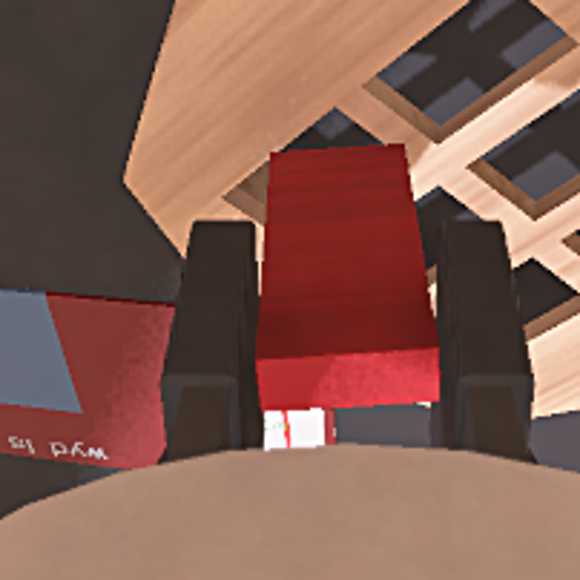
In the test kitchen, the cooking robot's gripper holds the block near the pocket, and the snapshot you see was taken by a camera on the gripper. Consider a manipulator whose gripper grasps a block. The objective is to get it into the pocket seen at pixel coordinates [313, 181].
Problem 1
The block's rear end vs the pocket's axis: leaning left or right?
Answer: Right

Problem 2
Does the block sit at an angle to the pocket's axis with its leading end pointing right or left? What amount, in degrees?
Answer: 5° left

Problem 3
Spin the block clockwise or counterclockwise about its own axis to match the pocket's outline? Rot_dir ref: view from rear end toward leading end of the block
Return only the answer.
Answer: Counterclockwise

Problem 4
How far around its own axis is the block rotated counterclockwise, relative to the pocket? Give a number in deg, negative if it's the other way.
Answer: -44

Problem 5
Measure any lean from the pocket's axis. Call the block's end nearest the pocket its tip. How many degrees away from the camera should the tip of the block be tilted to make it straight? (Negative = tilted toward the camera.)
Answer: -22°

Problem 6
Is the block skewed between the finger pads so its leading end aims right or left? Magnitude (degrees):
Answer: 1° left

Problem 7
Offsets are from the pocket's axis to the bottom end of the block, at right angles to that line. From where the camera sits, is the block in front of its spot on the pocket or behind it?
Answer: in front

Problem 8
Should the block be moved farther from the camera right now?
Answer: Yes
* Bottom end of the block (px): x=338, y=168
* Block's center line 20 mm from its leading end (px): x=342, y=238
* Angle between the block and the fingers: 4°
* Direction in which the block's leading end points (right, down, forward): [-0.02, -0.46, 0.89]
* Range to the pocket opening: 16.9 cm
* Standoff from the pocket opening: 3 mm
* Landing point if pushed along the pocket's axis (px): x=341, y=155
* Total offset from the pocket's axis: 6 mm
